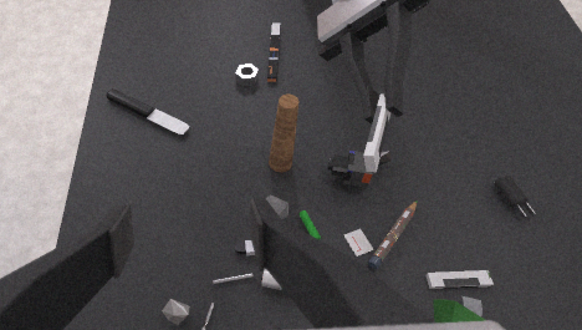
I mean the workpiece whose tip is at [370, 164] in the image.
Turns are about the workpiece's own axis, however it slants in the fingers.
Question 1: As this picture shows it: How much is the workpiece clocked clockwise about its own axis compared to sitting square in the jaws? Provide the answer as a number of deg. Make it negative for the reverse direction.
26
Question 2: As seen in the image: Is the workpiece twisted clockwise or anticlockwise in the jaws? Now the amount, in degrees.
clockwise, 26°
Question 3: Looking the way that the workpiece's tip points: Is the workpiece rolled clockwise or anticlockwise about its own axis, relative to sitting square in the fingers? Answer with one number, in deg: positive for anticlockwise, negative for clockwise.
26
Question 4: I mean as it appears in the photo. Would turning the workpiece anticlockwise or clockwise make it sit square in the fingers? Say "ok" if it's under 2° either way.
anticlockwise
